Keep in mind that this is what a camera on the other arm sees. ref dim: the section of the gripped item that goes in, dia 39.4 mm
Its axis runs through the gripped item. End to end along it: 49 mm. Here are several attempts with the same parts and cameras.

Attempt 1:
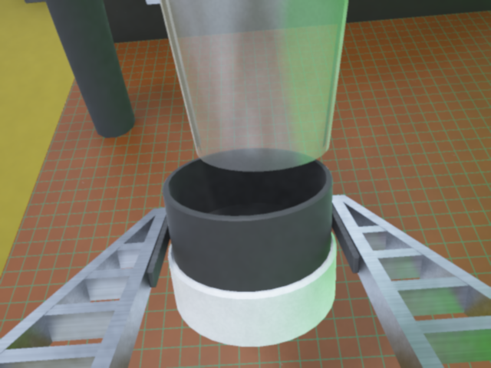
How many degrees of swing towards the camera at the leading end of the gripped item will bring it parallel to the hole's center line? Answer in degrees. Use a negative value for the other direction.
0
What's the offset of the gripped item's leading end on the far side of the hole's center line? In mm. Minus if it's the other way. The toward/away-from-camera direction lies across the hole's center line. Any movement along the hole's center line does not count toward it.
13
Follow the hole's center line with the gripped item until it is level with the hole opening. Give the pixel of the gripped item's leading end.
[263, 158]
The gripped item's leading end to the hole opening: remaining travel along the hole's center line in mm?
5 mm

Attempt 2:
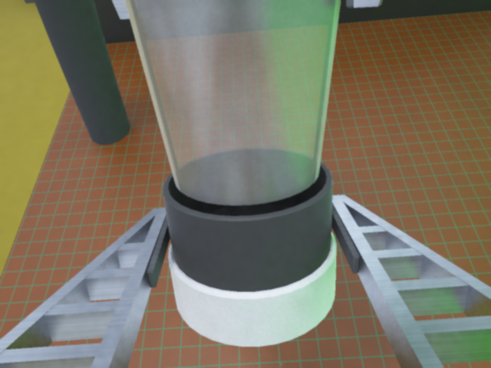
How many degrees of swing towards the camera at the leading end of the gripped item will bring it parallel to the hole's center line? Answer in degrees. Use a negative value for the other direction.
0
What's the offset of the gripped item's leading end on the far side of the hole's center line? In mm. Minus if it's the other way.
0
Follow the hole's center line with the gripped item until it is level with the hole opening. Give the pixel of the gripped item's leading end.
[246, 177]
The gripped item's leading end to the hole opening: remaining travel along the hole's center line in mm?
2 mm

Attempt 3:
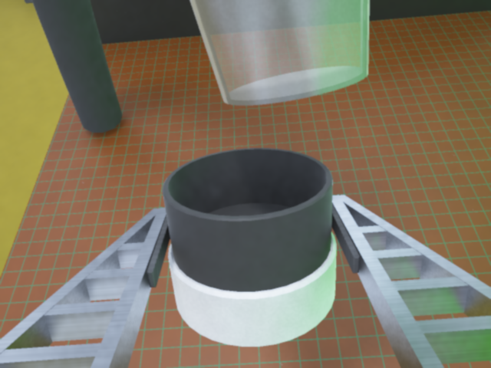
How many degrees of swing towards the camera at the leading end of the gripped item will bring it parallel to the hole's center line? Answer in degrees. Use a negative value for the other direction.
-3
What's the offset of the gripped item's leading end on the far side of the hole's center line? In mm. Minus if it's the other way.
10
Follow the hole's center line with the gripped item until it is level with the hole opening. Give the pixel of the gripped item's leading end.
[294, 160]
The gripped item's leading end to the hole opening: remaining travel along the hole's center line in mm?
22 mm

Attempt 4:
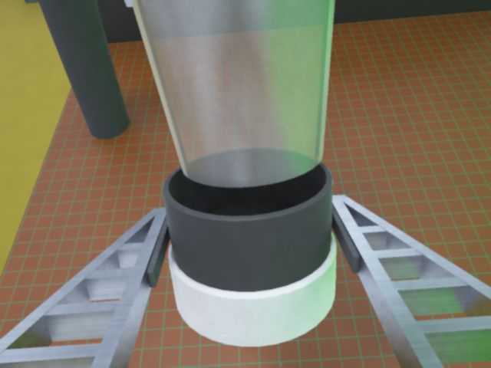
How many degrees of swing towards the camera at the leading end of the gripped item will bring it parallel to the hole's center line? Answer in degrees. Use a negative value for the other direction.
-1
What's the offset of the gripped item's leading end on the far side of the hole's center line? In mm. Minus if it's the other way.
4
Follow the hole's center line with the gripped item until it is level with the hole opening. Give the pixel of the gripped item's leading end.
[252, 170]
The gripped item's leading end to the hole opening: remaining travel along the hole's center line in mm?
4 mm

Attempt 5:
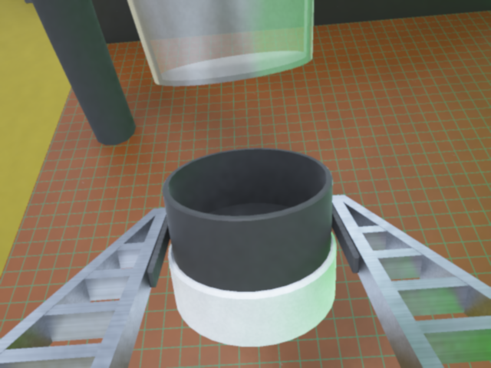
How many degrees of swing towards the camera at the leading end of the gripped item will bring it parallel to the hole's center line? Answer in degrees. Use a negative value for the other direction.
-2
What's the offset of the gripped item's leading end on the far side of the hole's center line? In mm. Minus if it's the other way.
2
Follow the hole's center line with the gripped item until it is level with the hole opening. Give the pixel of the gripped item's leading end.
[241, 174]
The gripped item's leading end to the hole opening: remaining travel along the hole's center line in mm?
29 mm

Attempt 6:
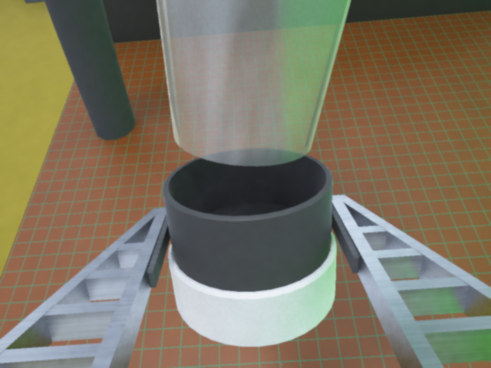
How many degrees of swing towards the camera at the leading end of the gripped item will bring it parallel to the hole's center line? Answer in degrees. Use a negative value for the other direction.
3
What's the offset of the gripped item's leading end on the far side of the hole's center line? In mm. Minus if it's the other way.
9
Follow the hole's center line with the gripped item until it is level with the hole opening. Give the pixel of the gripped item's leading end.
[245, 164]
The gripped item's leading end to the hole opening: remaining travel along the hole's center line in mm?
9 mm

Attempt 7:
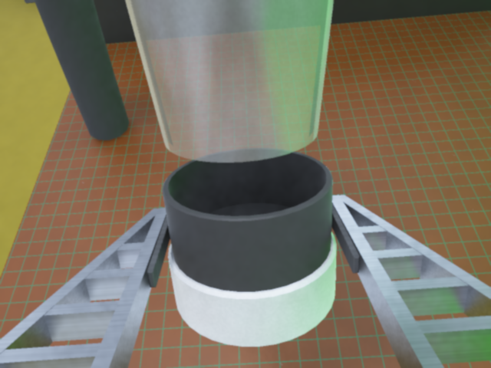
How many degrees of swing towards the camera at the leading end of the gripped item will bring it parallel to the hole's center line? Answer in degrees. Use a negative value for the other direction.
0
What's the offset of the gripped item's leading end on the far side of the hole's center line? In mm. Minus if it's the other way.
-2
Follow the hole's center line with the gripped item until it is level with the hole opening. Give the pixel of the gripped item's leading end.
[244, 179]
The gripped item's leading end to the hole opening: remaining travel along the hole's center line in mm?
13 mm

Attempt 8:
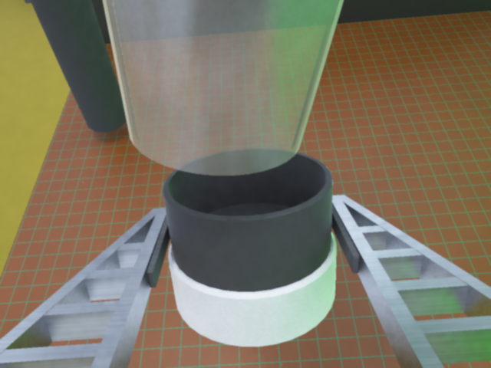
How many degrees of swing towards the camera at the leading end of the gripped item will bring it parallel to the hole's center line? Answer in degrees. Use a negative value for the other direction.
9
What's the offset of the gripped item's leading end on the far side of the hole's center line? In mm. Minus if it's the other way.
-11
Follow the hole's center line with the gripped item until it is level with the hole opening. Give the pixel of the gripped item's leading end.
[223, 197]
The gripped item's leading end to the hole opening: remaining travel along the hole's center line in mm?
18 mm
